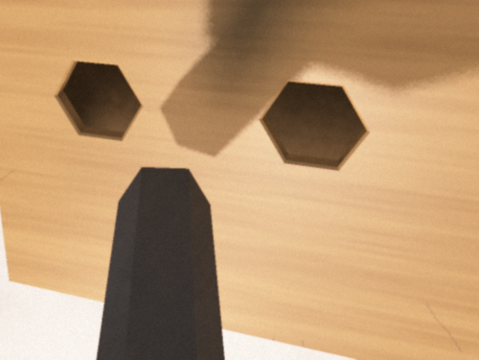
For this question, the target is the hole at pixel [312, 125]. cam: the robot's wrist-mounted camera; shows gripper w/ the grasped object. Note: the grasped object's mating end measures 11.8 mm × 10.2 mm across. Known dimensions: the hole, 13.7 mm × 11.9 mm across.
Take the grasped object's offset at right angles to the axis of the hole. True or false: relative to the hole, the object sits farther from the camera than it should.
True
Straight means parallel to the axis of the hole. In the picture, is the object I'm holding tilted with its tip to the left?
Yes
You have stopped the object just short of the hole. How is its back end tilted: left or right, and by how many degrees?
Right, 16°
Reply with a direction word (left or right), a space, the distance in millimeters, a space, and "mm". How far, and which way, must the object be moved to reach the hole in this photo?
right 14.1 mm
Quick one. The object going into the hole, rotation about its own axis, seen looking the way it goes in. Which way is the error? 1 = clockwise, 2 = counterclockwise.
1
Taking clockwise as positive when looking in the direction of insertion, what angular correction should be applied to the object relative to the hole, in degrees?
-3°
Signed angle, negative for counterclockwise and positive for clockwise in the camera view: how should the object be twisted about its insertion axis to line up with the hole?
-3°
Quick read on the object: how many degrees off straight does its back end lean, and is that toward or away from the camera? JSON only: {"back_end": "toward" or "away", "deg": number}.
{"back_end": "toward", "deg": 6}
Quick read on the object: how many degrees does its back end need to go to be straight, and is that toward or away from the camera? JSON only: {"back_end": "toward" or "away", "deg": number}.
{"back_end": "away", "deg": 6}
